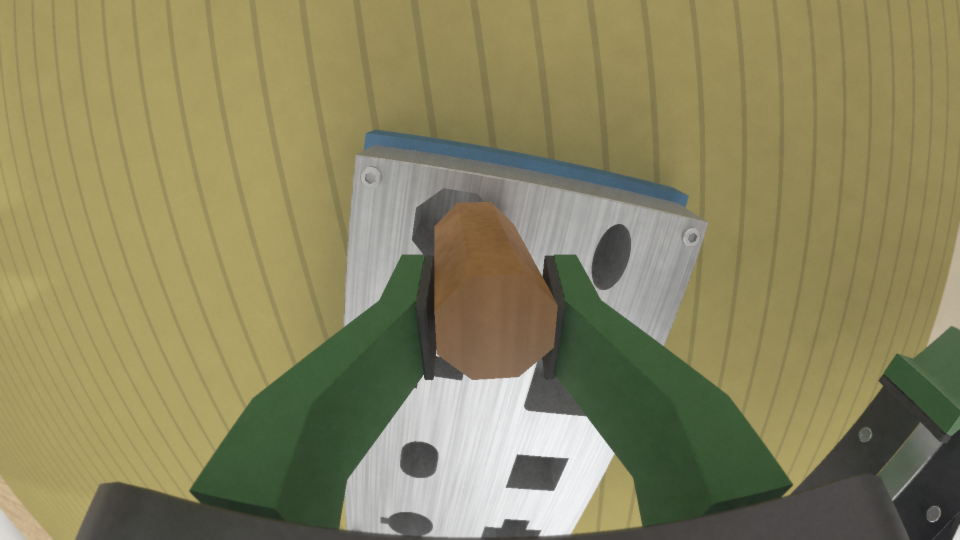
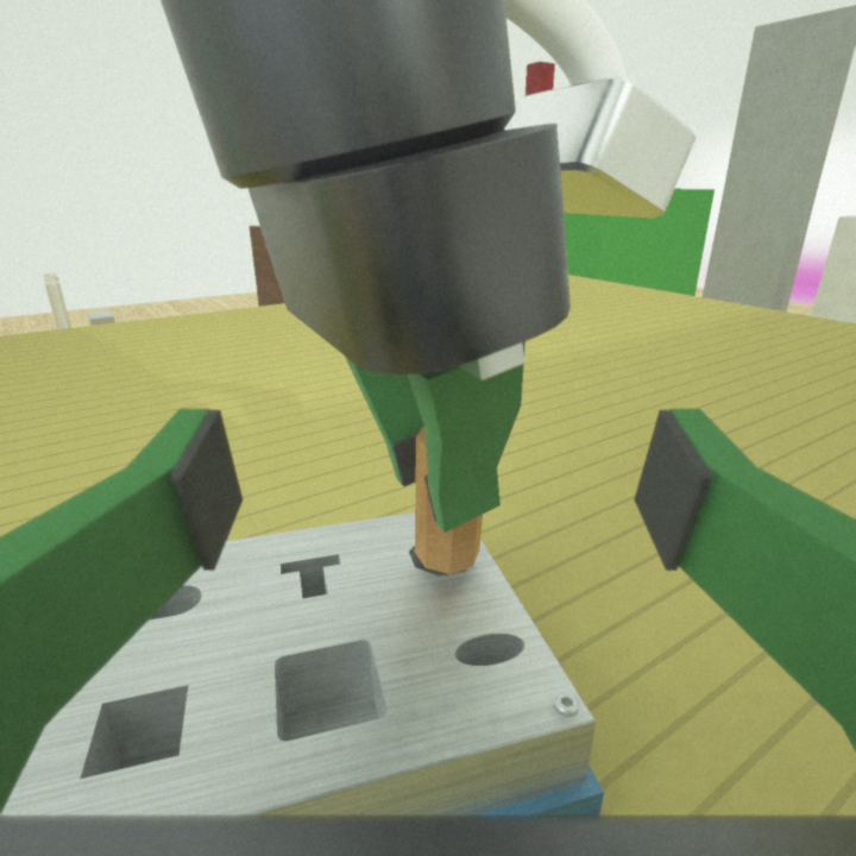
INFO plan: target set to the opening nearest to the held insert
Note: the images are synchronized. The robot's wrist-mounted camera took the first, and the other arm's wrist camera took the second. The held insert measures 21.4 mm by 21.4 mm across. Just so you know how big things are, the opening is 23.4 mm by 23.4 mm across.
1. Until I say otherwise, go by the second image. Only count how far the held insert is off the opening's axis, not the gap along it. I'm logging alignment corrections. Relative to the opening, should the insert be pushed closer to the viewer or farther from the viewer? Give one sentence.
It should be pushed farther from the viewer.

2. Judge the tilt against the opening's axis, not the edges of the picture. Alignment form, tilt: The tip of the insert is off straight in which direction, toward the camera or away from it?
The tip is off straight by 5° away from the camera.

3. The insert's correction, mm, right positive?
-1.8 mm
